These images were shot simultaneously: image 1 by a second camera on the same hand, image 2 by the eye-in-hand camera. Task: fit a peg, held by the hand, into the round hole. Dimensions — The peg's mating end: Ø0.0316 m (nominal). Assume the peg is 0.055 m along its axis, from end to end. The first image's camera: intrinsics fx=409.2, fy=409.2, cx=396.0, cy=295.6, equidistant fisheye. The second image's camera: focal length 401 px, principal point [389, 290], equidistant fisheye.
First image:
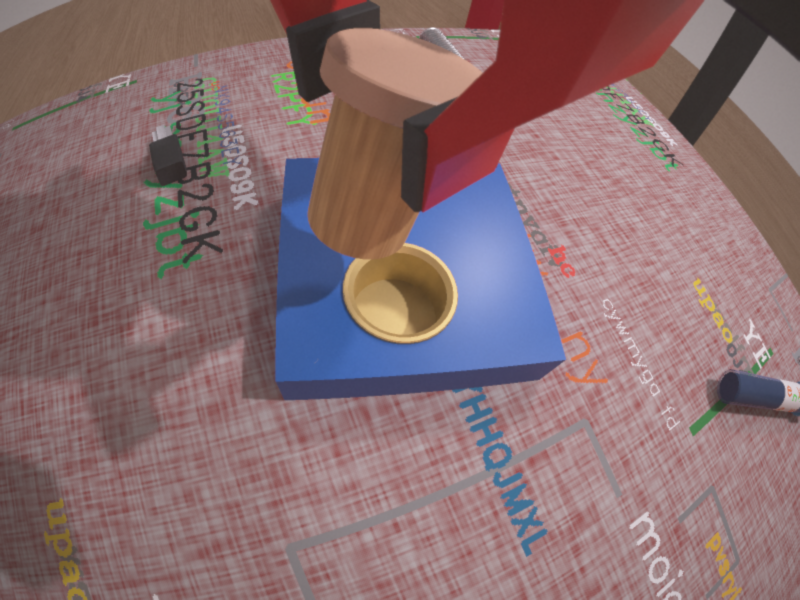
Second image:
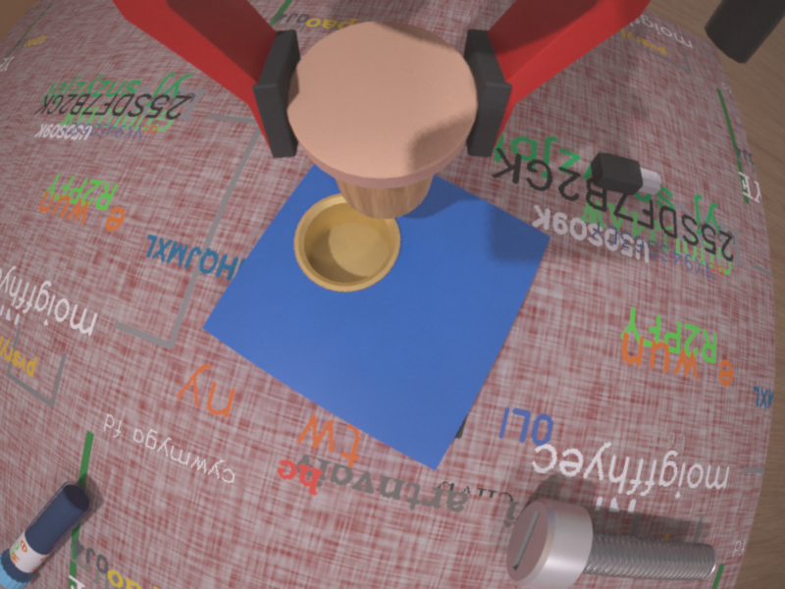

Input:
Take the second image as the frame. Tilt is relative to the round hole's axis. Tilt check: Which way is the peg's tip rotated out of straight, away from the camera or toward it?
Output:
The tip is rotated 11.8° away from the camera.

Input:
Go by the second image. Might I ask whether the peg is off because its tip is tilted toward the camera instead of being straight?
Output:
No

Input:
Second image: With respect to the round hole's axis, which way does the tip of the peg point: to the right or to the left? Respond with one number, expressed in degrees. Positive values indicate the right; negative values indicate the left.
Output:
1.9

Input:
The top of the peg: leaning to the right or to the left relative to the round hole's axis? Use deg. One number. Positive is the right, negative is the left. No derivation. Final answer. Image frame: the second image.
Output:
-1.9

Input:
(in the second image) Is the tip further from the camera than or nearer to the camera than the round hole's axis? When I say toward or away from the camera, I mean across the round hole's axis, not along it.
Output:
further

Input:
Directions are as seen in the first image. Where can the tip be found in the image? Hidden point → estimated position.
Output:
[357, 224]

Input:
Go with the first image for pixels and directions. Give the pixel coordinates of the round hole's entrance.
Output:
[401, 288]

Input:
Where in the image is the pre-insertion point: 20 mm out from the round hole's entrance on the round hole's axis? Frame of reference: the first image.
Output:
[410, 256]

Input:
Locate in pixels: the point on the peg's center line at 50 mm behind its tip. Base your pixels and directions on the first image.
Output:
[409, 79]

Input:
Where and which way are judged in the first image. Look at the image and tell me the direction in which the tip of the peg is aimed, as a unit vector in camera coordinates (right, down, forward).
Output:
[-0.30, 0.57, 0.77]

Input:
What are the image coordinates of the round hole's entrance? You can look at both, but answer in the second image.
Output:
[346, 238]

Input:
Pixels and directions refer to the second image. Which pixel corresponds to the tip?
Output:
[384, 175]

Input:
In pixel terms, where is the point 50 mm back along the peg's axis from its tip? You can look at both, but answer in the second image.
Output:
[382, 100]

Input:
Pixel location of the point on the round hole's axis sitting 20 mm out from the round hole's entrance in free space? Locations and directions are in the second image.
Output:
[341, 216]

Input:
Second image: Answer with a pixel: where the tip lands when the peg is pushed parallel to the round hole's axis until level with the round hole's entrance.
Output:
[384, 212]

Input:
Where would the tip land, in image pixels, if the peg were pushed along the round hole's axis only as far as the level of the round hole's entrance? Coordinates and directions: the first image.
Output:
[353, 273]
